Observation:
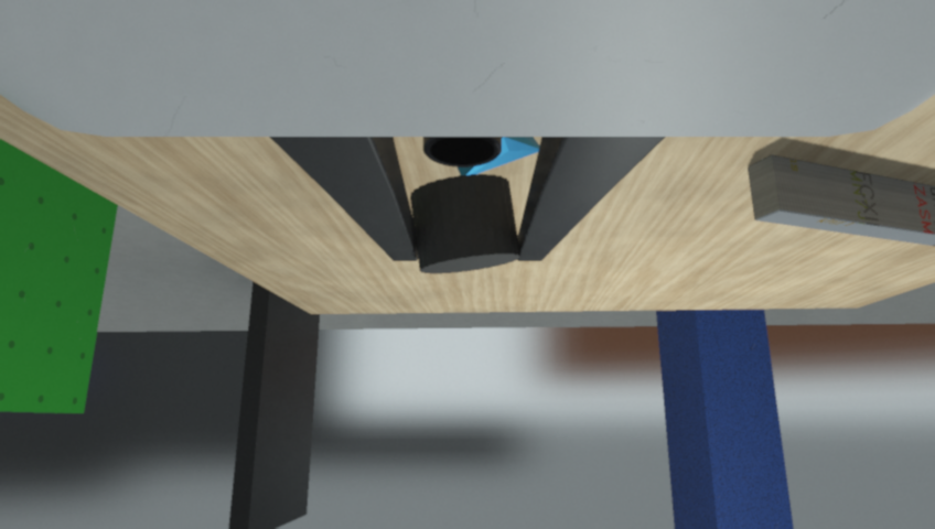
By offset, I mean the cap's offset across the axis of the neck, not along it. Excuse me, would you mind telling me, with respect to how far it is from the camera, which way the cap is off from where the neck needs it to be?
Too far from the camera
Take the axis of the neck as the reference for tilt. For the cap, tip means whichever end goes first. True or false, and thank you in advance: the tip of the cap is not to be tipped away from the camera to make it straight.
False
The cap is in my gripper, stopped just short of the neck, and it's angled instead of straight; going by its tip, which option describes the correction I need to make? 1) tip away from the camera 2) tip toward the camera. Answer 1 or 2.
1
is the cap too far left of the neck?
yes
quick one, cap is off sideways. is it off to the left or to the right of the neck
to the left
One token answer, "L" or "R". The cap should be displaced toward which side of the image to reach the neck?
R
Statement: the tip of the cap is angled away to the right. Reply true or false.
false
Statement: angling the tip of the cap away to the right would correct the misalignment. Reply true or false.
true
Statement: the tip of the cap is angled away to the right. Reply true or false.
false
